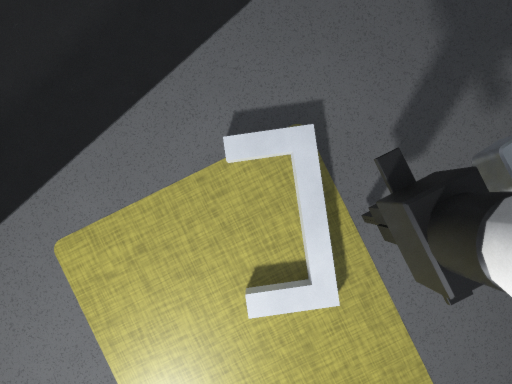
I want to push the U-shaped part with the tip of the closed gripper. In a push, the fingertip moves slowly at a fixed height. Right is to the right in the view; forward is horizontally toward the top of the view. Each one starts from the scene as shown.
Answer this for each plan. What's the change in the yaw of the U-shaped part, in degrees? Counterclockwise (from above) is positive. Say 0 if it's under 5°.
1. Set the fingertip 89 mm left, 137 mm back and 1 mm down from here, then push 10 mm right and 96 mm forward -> 0
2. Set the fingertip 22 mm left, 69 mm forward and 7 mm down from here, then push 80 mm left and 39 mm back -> 31
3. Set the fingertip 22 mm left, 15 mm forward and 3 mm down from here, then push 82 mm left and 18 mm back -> 28
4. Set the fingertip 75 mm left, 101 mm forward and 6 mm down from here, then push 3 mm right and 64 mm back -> 0
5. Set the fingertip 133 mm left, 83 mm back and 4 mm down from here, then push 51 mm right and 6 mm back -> 14
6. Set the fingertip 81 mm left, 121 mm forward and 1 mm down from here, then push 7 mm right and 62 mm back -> 0
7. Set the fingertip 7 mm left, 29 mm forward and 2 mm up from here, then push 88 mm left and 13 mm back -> 30
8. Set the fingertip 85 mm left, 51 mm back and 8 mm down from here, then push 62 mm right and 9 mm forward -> 18
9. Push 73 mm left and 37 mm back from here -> -23
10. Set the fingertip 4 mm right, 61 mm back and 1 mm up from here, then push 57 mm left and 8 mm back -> -12
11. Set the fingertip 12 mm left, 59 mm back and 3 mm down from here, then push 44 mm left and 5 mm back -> -14
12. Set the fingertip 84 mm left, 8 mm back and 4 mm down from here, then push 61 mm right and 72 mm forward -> -19
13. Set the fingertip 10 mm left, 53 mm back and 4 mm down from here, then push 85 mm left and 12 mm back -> -31
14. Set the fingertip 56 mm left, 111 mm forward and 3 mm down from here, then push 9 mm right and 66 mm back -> -7
